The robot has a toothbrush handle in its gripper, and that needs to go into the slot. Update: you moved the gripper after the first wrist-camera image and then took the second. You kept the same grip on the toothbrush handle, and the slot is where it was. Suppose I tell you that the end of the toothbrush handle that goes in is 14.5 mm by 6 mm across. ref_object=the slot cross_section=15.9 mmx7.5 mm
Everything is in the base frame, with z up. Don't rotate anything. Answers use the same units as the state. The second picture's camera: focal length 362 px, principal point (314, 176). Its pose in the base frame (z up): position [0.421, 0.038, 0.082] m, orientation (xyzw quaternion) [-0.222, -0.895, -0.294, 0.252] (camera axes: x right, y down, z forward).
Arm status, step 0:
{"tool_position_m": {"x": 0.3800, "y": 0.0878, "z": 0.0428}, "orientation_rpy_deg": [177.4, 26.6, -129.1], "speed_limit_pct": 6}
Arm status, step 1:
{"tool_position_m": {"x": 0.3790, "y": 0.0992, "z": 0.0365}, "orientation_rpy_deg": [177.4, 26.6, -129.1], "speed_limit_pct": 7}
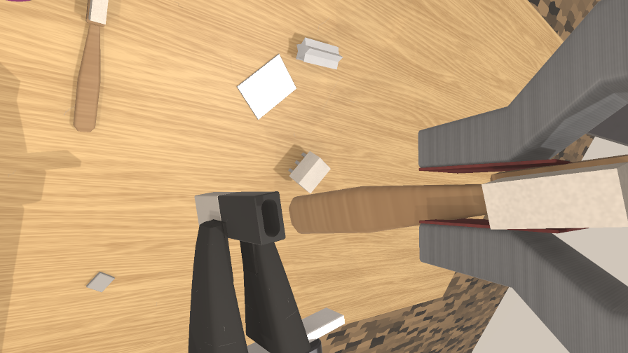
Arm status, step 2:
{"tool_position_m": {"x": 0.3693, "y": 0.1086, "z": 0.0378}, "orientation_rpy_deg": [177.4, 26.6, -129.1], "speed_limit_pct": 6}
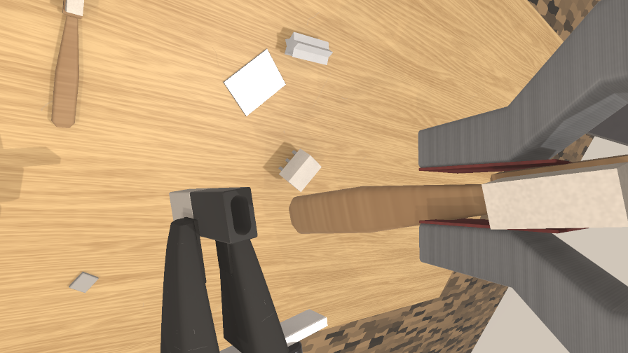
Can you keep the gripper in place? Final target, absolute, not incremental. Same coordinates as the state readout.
{"x": 0.3693, "y": 0.1086, "z": 0.0378}
